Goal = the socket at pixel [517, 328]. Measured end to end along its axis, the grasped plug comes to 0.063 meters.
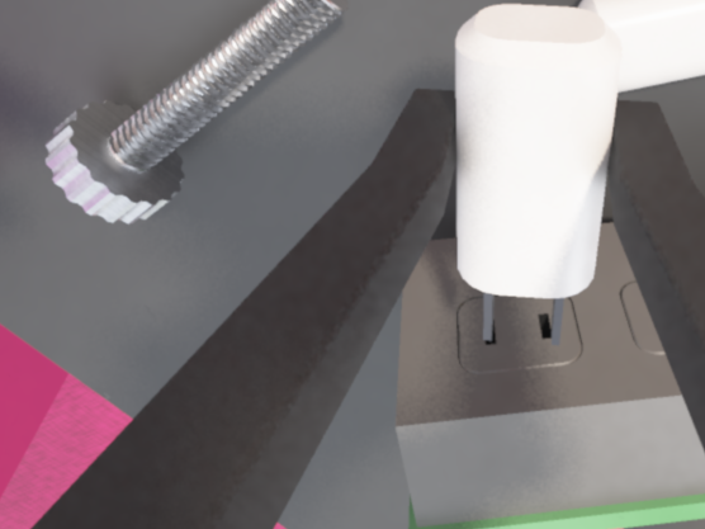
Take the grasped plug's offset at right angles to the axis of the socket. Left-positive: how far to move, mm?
1 mm
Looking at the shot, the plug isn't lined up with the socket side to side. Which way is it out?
Right
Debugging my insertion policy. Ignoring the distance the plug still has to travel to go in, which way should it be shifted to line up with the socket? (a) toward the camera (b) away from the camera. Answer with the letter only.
b
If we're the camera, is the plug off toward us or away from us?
toward us
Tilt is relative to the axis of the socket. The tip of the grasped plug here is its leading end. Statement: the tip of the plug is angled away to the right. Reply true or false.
false
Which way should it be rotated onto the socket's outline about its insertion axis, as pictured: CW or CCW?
CCW
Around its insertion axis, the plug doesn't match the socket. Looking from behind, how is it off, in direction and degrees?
Clockwise by 9°
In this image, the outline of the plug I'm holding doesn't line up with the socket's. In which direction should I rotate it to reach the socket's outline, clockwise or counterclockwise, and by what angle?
Counterclockwise, 9°.
